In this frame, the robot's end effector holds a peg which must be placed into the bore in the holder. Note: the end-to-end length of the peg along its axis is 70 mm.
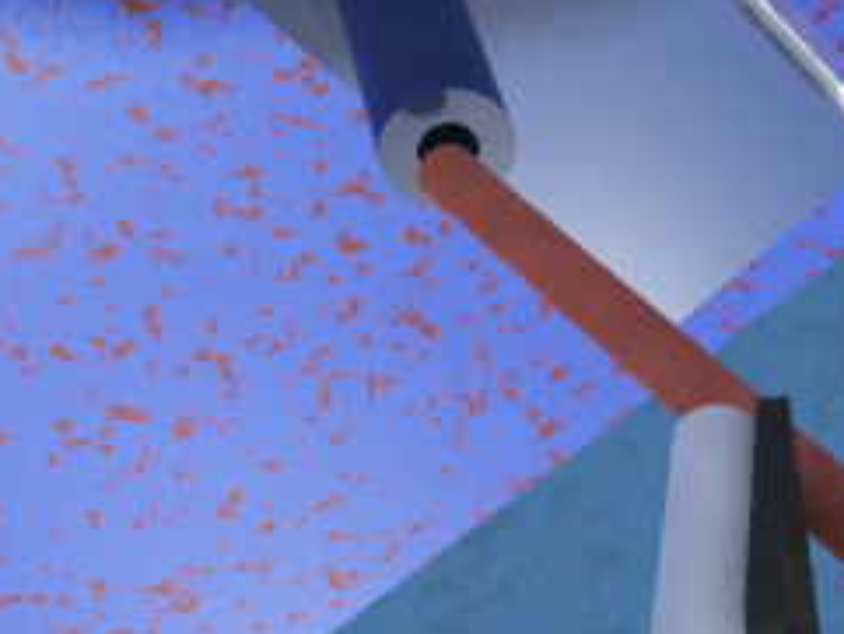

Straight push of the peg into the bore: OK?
No. Swing the peg's rear end 18.7° to the left and 2.8° nearer to the camera, pivoting on its tip. Move the peg 1 mm to the right and 2 mm further from the camera. Then guide it straight in.
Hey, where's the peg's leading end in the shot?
(444, 171)
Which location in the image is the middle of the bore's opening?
(448, 149)
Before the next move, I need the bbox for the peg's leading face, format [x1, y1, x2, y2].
[417, 144, 471, 197]
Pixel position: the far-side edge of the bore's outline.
(456, 175)
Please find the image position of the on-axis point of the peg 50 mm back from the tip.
(790, 468)
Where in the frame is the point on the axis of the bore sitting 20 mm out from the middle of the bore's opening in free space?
(487, 270)
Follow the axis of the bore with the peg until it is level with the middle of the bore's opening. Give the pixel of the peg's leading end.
(434, 137)
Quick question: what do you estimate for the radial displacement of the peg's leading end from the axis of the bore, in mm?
2 mm
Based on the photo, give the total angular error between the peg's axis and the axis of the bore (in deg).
18.9°
